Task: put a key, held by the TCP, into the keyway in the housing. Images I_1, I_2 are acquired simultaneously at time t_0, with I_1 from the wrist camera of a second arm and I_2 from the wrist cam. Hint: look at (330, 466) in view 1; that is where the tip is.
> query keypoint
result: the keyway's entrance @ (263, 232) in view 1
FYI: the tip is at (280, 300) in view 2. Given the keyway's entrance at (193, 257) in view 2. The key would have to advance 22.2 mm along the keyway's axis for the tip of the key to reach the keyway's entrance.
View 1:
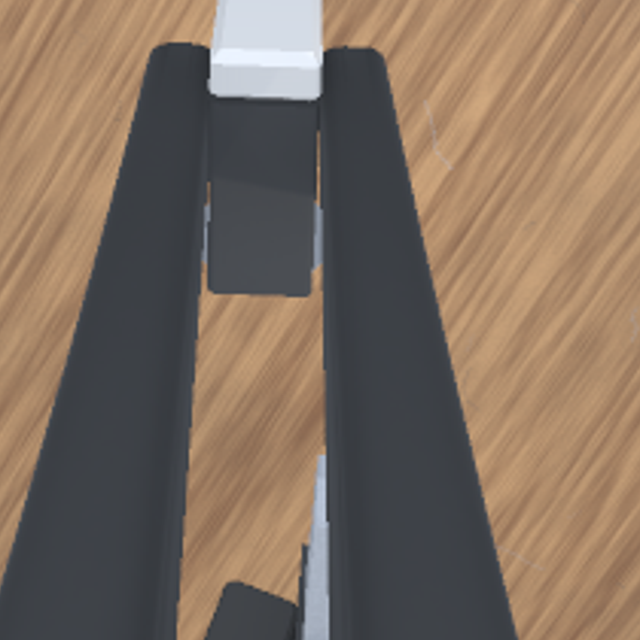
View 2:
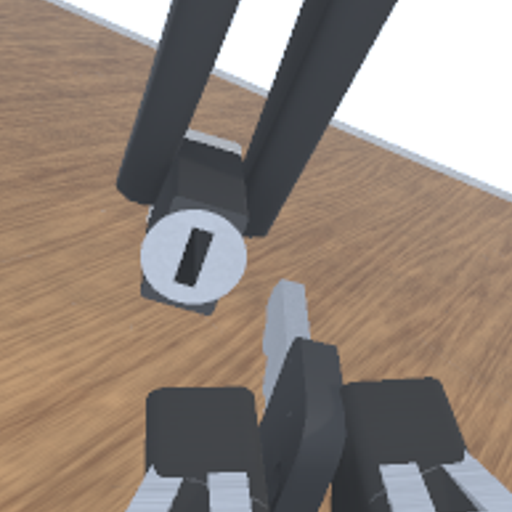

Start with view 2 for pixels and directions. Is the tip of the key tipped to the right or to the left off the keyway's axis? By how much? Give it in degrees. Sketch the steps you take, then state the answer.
Tip at (280, 300)
30 mm back along its center line: (291, 449)
If it were straight, that would be at (301, 451)
The difference has a component of 9.9 px to the left
At about 10.86 px/mm, that's 9.9 / 10.86 = 0.9 mm
Its tail end leans asin(0.9 / 30) = 2° that way, so its tip points to the right
So: 2 deg right

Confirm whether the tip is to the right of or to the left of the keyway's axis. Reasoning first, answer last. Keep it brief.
Tip at (280, 300), keyway at (193, 257)
Gap along the axis ≈ 22.2 mm
Pushed straight in, it lands at (269, 220)
Its miss has a component of 78.3 px to the right
Scale that way ≈ 7.5 px/mm
Offset = 78.3 / 7.5 = 10.4 mm
So: Right

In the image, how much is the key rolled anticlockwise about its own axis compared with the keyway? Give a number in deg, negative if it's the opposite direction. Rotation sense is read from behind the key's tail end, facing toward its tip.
2

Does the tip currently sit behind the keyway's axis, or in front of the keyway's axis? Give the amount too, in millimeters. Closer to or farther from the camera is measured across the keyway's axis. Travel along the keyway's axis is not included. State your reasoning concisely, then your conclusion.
View 2: tip at (280, 300), keyway at (193, 257)
View 1: tip at (330, 466), keyway at (263, 232)
Let g be the gap along the axis, d the offset away from view 2's camera, and s the offset to the right in view 2
s ≈ 10.4 mm
In view 2 it looks 5.0 mm out along the axis: 0.45 g + 0.89 d - 0.07 s = 5.0
In view 1 it looks 21.8 mm out along the axis: 0.72 g - 0.64 d + 0.27 s = 21.8
Solving: g = 22.1 mm, d = -4.8 mm
So: 4.8 mm in front

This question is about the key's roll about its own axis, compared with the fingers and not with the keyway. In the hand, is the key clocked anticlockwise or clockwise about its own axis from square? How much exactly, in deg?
16 deg clockwise
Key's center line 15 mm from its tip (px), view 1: (320, 569)
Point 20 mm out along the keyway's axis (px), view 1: (258, 376)
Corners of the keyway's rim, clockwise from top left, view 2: (192, 226), (214, 233), (194, 287), (172, 281)
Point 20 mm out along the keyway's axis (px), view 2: (193, 331)
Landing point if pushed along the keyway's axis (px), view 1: (339, 300)
